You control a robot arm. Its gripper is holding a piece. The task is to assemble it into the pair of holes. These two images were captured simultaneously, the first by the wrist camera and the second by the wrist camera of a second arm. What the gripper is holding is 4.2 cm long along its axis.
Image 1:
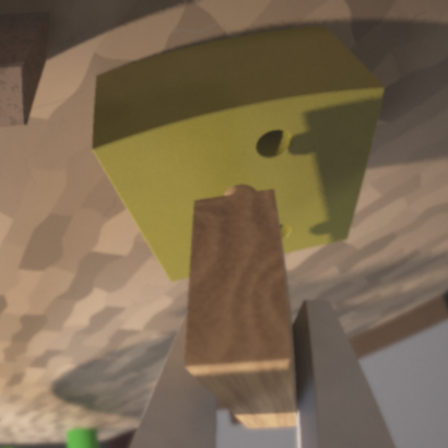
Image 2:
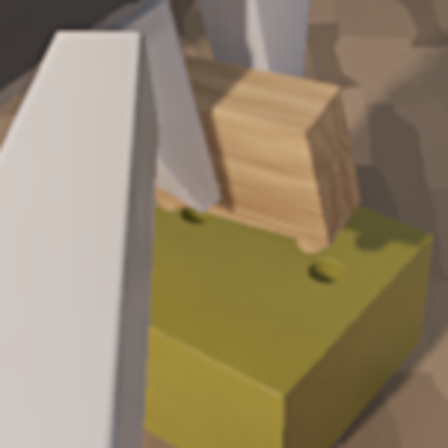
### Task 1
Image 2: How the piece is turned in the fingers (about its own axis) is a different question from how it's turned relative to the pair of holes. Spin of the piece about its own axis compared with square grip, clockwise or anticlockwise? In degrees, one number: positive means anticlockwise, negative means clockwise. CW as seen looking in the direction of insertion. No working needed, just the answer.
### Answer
14.1
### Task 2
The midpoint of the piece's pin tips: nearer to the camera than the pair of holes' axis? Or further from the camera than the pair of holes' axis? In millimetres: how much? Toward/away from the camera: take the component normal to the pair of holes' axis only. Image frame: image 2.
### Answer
Nearer, 9.2 mm
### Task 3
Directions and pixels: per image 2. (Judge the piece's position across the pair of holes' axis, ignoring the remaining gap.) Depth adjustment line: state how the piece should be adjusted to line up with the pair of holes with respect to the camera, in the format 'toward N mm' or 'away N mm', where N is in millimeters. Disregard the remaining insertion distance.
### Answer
away 9.2 mm
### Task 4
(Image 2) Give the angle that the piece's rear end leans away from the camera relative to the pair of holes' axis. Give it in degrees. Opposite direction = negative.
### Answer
-6.4
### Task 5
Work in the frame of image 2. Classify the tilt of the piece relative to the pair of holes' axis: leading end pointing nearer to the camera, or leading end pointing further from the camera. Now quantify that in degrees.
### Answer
Further, 6.4°
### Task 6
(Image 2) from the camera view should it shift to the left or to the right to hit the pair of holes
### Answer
to the right
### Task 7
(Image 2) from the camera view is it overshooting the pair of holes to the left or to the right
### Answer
to the left
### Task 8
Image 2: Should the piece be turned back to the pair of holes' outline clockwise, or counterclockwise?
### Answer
clockwise
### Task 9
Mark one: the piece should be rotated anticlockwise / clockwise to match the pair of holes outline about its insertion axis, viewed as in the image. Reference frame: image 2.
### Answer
clockwise
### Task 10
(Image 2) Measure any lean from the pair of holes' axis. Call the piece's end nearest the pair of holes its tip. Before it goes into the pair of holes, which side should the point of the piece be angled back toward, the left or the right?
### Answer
It should be angled back toward the left.
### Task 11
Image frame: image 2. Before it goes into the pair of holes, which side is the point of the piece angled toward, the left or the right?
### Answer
It's angled toward the right.
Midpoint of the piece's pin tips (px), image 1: (254,246)
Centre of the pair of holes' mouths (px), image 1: (276,195)
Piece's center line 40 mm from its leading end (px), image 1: (260,398)
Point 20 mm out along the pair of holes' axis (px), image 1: (298,253)
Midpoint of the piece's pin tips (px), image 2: (242,220)
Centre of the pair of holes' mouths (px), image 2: (259,241)
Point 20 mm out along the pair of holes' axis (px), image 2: (260,175)
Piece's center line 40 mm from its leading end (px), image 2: (205,89)
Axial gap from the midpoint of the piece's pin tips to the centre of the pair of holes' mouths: 13.7 mm
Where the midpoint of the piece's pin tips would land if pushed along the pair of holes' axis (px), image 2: (242,265)
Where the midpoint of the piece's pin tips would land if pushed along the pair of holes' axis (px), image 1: (242,207)
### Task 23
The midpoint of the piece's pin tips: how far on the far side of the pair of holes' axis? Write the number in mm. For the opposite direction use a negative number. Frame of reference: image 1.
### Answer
0.3
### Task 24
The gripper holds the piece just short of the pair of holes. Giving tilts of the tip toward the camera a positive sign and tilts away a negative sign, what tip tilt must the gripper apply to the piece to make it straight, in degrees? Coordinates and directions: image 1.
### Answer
+7.0°
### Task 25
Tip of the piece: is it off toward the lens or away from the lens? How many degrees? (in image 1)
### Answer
Away from the lens, 7.0°
